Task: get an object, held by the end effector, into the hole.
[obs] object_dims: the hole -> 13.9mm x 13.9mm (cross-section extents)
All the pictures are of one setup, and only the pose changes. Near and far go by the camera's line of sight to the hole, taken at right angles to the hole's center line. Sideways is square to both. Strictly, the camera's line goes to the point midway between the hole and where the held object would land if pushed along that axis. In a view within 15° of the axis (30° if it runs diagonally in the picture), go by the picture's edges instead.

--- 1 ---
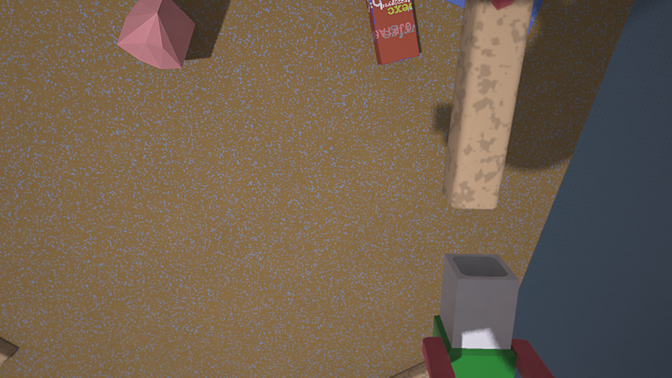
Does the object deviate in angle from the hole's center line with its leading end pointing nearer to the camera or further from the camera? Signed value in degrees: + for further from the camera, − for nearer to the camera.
5

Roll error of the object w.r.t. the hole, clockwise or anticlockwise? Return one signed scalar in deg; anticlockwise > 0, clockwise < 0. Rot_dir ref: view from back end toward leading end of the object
3

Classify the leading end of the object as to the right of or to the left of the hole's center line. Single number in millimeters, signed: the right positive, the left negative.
-4.9
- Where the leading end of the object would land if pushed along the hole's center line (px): [462, 265]

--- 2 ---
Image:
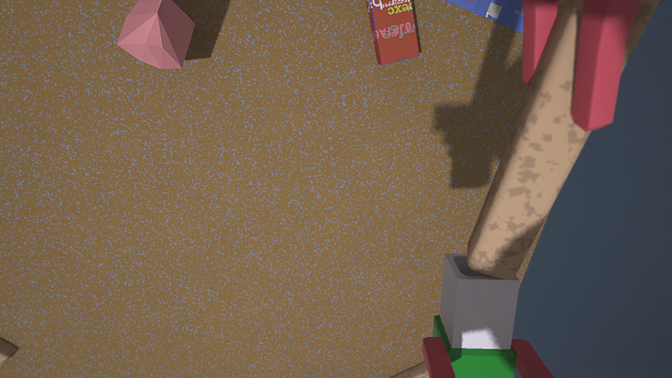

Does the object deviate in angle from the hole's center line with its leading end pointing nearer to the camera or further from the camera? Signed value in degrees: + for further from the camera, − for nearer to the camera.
16

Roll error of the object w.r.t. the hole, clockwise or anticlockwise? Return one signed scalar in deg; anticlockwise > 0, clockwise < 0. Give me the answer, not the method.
-13

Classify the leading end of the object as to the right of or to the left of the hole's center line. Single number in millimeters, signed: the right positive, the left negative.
2.7
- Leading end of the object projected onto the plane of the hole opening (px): [488, 271]

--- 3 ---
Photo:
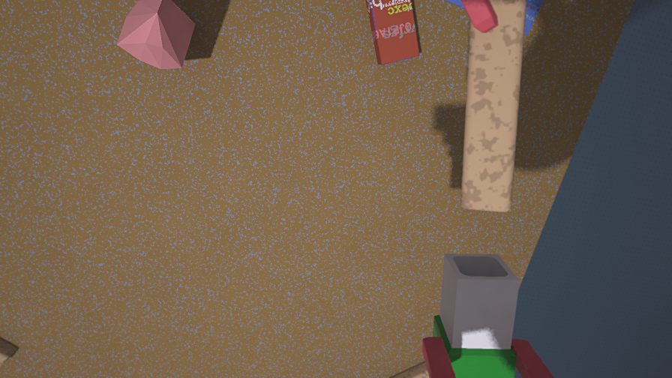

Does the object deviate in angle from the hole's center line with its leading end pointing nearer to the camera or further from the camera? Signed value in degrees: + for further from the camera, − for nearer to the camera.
-4

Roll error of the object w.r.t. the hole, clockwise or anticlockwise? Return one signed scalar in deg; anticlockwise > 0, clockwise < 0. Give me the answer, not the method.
-23

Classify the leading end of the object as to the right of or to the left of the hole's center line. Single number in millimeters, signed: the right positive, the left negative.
0.2
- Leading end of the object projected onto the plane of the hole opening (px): [479, 266]

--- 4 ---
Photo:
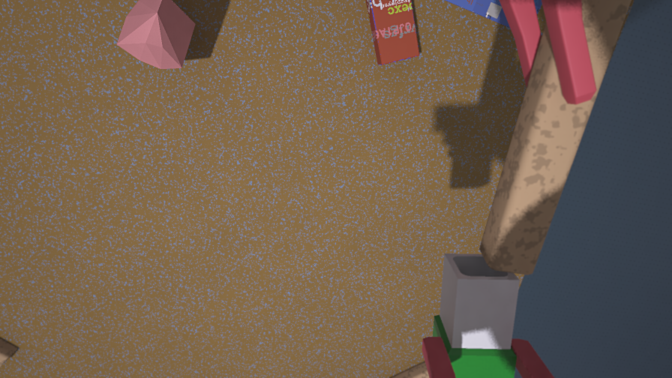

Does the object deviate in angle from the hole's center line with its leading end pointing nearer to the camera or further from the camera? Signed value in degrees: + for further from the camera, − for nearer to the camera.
3

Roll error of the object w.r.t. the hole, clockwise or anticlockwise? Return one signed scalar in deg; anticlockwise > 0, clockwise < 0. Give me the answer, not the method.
-1

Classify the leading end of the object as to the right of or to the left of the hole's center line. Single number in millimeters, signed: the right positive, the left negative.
6.9
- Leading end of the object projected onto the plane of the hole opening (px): [503, 266]
